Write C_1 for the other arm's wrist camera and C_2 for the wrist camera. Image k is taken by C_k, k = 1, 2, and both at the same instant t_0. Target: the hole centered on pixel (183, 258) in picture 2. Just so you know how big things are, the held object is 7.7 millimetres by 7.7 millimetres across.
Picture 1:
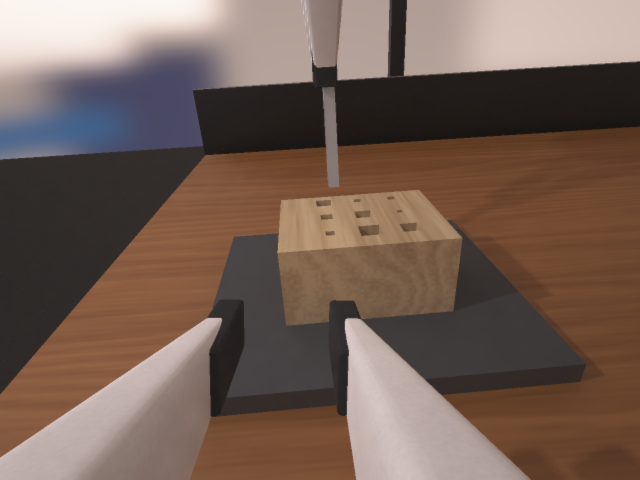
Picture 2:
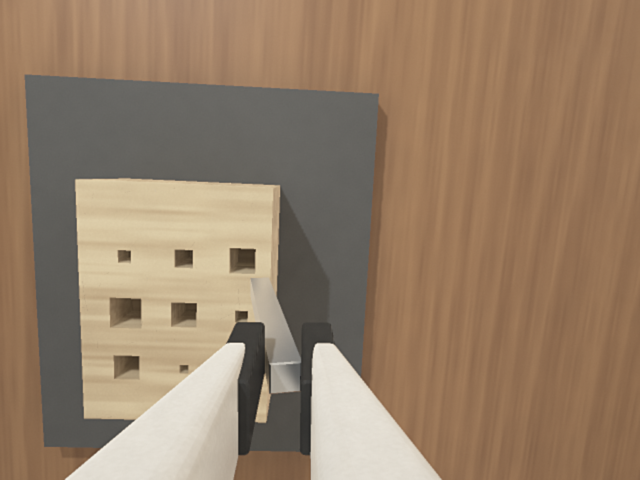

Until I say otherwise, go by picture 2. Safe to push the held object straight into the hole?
Not yet. Swing the held object's tail end 10.0° left, pivoting on its tip. Move the held object 33.8 mm left and 10.3 mm toward the top of the picture. Then guide it straight in.
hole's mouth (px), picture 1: (326,216)
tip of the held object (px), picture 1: (333,186)
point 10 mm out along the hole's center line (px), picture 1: (326,203)
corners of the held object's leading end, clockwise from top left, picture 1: (328,185), (337,185), (339,186), (329,187)
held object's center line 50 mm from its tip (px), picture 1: (330,118)
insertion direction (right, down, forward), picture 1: [0.05, 0.90, 0.44]
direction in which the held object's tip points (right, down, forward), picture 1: [0.06, 0.96, 0.27]
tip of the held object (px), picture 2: (259,286)
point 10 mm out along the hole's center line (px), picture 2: (177,263)
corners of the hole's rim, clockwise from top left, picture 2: (174,249), (193,250), (193,268), (174,267)
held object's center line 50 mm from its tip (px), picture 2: (271,328)
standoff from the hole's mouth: 9.5 mm
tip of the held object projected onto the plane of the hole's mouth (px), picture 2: (261,281)
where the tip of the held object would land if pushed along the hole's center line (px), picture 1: (334,198)
